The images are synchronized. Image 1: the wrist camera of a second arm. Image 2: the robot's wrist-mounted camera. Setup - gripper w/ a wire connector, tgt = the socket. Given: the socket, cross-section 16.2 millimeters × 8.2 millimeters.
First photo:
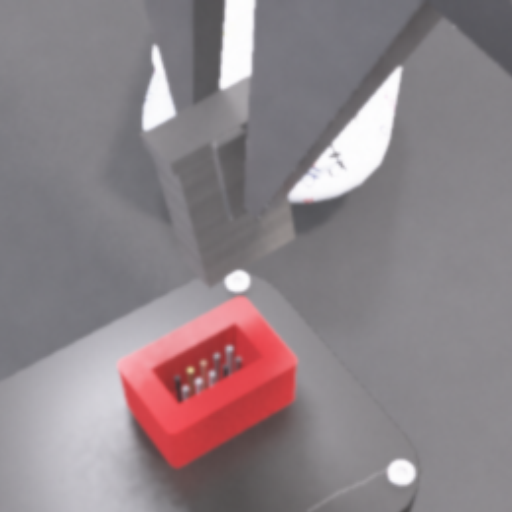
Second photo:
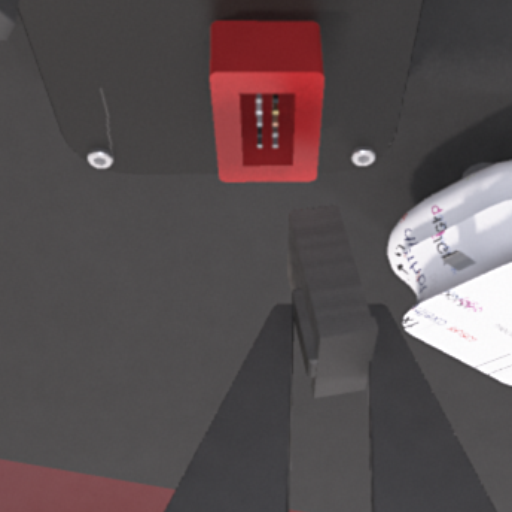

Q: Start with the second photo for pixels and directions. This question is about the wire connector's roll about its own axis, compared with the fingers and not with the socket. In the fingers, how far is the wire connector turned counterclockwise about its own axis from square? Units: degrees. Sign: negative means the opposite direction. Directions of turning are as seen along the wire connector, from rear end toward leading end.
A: -4
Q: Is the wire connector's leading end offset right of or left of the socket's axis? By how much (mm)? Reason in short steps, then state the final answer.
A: Leading end at (310, 239), socket at (267, 131)
Gap along the axis ≈ 12.9 mm
Pushed straight in, it lands at (306, 175)
Its miss has a component of 36.7 px right
Scale that way ≈ 6.22 px/mm
Offset = 36.7 / 6.22 = 5.9 mm
Final answer: Right, 5.9 mm
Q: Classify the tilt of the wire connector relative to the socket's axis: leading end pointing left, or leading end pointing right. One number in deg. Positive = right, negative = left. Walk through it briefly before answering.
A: Leading end at (310, 239)
20 mm back along its center line: (338, 345)
If it were straight, that would be at (318, 352)
The difference has a component of 20.8 px right
At about 6.87 px/mm, that's 20.8 / 6.87 = 3.0 mm
Its rear end leans asin(3.0 / 20) = 9° that way, so its leading end points left
Final answer: -9
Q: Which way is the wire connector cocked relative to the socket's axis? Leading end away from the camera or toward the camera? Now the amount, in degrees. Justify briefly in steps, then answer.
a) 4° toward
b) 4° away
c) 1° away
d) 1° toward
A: Leading end at (310, 239)
20 mm back along its center line: (338, 345)
If it were straight, that would be at (318, 352)
The difference has a component of 4.6 px toward the camera
At about 3.04 px/mm, that's 4.6 / 3.04 = 1.5 mm
Its rear end leans asin(1.5 / 20) = 4° that way, so its leading end points away from the camera
Final answer: b
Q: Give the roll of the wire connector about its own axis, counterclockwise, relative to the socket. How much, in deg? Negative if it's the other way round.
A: -1
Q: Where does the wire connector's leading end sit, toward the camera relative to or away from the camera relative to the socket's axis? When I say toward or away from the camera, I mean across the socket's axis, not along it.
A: Away
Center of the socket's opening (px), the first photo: (207, 362)
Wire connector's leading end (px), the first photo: (239, 250)
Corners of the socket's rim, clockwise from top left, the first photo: (150, 368), (235, 322), (264, 356), (178, 405)
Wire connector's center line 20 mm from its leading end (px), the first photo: (214, 140)
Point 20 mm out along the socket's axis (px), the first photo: (201, 278)
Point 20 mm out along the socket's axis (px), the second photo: (271, 239)
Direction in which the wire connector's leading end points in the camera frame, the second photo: [-0.22, -0.81, 0.54]
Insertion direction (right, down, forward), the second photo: [-0.07, -0.87, 0.49]
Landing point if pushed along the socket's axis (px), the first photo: (240, 305)
